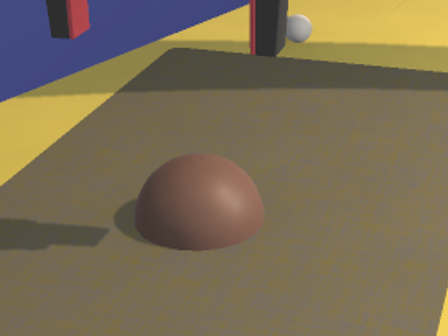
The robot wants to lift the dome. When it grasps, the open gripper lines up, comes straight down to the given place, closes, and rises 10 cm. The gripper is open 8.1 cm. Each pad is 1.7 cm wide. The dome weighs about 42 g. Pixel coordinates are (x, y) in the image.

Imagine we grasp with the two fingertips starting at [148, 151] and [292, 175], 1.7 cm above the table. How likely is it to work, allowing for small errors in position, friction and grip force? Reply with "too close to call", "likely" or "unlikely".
unlikely
